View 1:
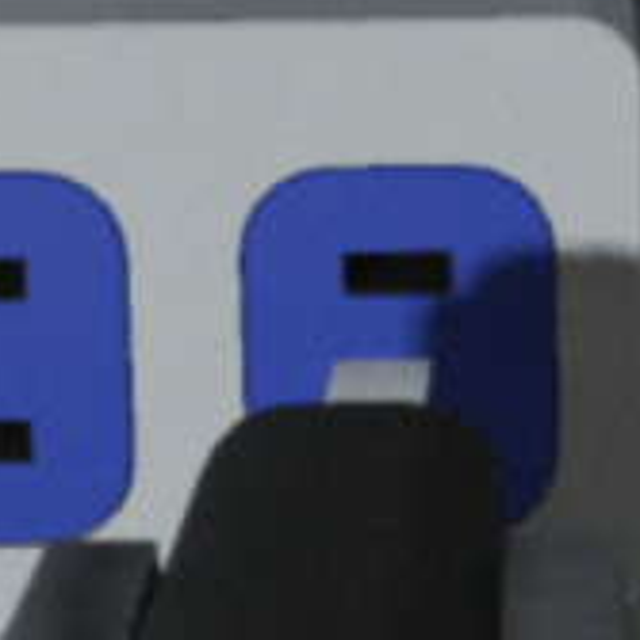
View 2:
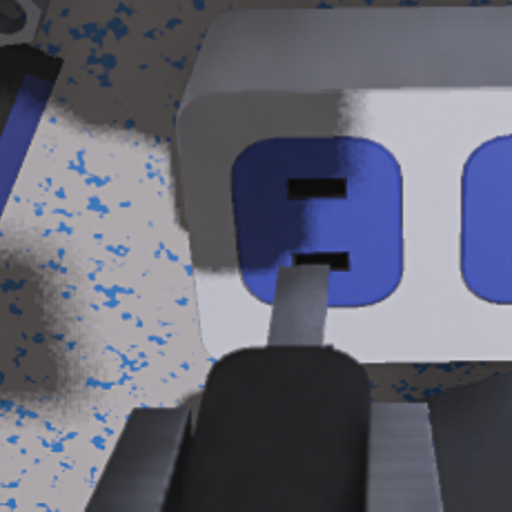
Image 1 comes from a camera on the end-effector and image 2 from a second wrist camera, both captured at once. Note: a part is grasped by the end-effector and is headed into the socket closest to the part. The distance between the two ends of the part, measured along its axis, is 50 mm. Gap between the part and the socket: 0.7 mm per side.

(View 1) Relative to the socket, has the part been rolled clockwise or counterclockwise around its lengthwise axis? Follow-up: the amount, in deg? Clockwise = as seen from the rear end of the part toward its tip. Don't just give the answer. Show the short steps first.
Across its tip, its midline runs from [338, 460] to [433, 458]
Matched to the socket, that would run from [338, 460] to [433, 458]
So it's rolled about 0°
Final answer: 0 degrees
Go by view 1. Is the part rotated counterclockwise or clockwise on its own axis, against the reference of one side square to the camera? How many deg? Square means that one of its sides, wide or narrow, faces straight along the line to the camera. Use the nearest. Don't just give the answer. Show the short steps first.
Across its tip, its midline runs from [338, 460] to [433, 458]
Square to the camera, that would run from [339, 451] to [432, 467]
So it's rolled about 11° counterclockwise
Final answer: 11 degrees counterclockwise
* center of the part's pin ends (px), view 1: [385, 459]
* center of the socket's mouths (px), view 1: [399, 354]
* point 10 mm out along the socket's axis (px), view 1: [388, 414]
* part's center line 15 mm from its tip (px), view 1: [364, 579]
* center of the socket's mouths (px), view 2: [318, 226]
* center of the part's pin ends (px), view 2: [307, 308]
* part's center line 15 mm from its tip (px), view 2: [296, 400]
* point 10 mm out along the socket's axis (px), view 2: [313, 273]
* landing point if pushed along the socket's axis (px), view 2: [316, 226]
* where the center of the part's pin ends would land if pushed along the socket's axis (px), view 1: [404, 354]
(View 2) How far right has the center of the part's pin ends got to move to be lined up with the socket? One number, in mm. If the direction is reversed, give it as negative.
0.4
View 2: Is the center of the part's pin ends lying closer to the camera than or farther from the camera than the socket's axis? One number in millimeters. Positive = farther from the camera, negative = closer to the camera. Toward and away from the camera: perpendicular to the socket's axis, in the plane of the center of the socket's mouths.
0.1
